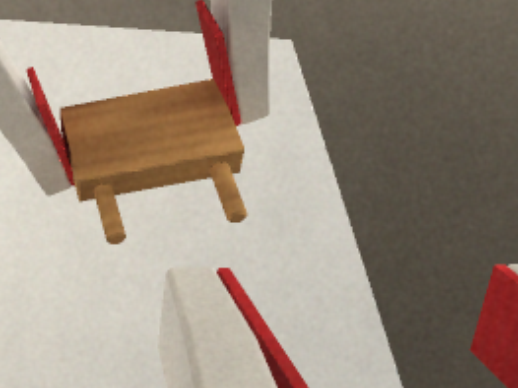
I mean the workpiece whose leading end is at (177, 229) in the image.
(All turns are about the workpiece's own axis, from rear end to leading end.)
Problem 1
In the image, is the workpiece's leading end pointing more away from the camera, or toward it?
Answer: Toward
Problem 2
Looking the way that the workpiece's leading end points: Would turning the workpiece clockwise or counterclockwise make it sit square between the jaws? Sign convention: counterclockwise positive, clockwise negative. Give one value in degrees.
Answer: -11.9
